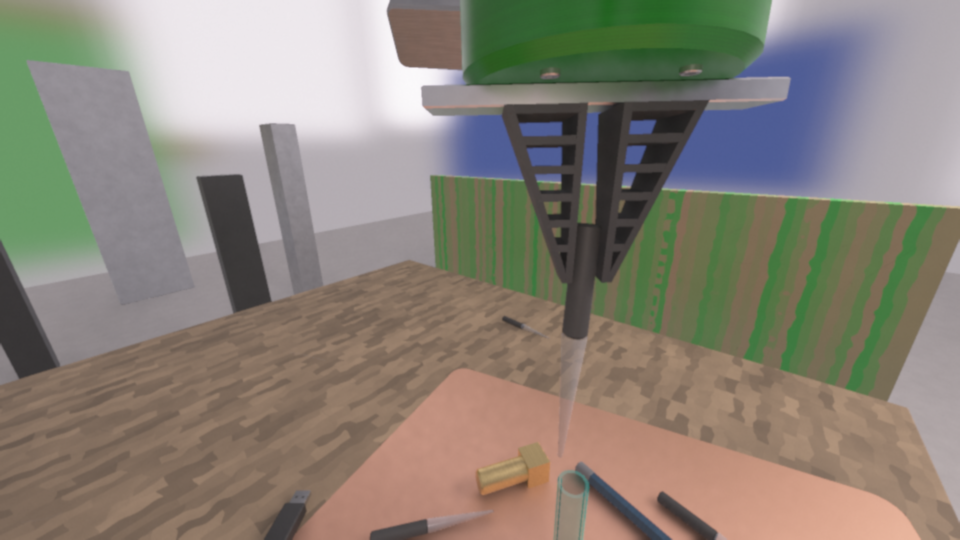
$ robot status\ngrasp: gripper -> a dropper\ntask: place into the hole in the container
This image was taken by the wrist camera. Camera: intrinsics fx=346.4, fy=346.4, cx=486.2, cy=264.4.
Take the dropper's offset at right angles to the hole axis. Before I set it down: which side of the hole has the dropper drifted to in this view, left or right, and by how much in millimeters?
Left, 5.8 millimeters
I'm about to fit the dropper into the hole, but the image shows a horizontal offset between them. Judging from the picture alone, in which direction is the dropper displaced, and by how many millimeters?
Left, 5.8 mm.
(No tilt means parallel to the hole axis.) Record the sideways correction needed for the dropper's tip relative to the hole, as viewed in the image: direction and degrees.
Right, 2°
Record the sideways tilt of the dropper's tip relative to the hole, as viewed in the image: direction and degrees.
Left, 2°
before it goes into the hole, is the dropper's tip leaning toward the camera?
yes
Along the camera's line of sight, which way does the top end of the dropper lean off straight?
Away from the camera
